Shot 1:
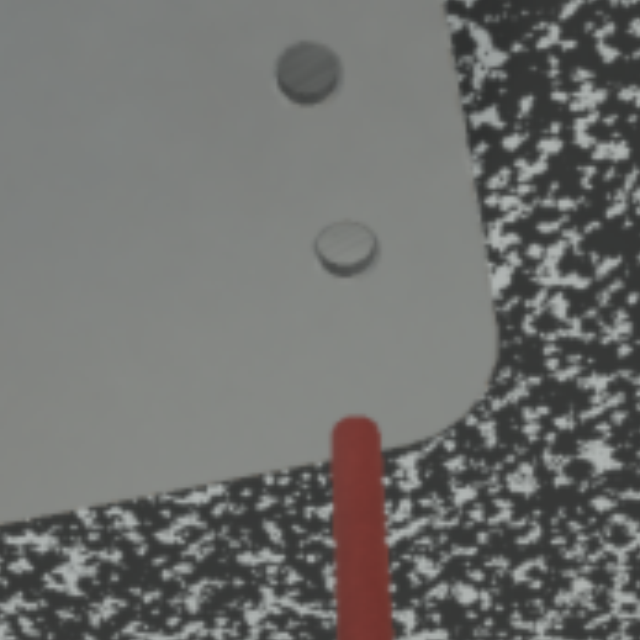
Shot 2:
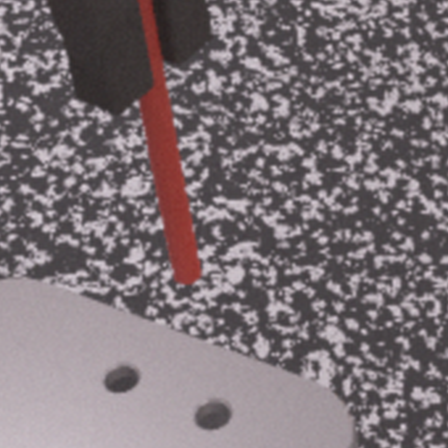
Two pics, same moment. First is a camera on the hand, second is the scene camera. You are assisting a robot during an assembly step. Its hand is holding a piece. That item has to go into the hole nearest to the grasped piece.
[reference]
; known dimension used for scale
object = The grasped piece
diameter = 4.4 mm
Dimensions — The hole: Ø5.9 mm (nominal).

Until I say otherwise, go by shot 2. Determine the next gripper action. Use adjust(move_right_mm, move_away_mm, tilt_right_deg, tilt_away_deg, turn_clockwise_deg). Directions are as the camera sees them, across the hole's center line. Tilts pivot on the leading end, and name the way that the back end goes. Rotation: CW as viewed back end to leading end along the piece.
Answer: adjust(-0.3, 0.4, 0, 0, 0)

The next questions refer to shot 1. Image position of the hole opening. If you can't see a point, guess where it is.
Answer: [346, 252]

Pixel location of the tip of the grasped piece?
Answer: [355, 435]

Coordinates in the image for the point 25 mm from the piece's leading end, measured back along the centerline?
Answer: [363, 607]

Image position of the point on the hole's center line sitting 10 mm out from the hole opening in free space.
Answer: [348, 301]

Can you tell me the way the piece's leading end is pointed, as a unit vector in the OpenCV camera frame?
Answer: [0.03, -0.68, 0.73]

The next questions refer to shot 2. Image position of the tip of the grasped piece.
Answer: [187, 275]

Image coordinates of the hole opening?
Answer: [212, 413]

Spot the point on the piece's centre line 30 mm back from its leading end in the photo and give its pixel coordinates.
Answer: [159, 128]

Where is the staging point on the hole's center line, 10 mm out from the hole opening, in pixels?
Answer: [204, 373]

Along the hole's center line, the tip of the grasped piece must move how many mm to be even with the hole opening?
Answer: 33 mm

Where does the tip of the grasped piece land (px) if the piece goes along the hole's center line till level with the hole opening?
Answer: [214, 414]

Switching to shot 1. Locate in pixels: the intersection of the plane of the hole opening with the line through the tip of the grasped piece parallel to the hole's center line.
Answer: [346, 257]
